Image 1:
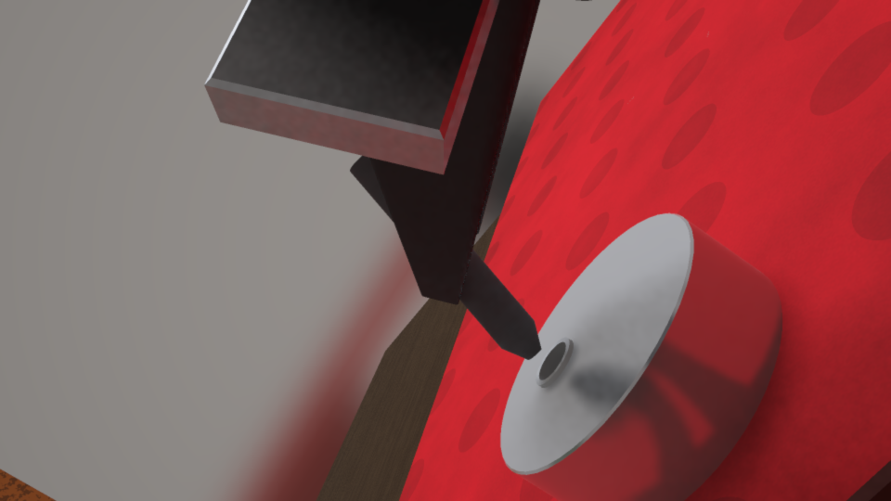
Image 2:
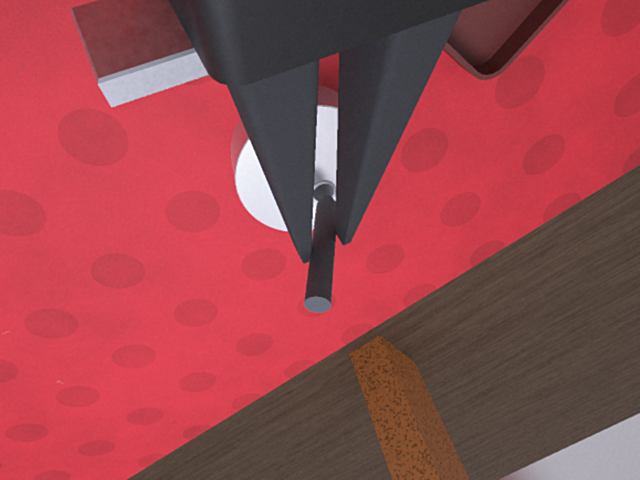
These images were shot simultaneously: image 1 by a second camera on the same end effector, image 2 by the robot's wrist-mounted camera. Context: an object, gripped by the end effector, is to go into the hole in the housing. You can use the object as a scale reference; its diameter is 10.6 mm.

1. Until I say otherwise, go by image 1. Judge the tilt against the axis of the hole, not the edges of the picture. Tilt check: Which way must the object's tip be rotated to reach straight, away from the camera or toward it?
The tip must be rotated 9° away from the camera.
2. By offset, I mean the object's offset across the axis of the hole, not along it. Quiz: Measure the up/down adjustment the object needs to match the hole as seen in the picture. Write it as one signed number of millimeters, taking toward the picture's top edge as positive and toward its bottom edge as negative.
+1.0 mm
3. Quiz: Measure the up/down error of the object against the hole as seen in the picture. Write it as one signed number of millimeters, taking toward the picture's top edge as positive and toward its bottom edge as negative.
-1.0 mm
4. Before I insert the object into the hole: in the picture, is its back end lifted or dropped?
Lifted
